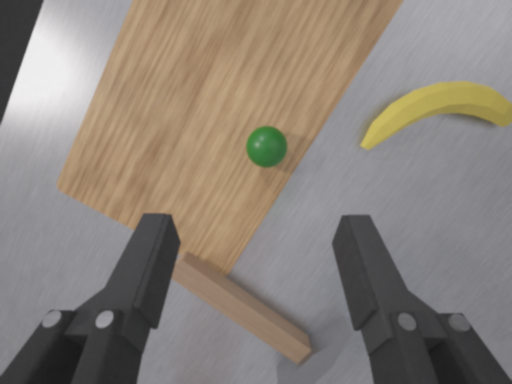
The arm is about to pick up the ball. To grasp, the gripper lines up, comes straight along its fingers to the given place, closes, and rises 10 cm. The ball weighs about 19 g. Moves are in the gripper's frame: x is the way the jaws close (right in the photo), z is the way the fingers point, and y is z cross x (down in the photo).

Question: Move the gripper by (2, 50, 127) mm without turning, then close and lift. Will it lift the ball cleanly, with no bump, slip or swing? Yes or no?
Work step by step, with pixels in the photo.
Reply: Open fingertips: (221, 155) and (296, 156)
Their height above the table: 17 mm
Way in: clear.
The fingers overlap it by 17 mm from their tips.
Width at the pads: 37 mm
Once gripped, the pads press on it about 5° from head-on.
Weight: about 19 g
Center of mass: (266, 147)
The pads can hold that.
Answer: Yes
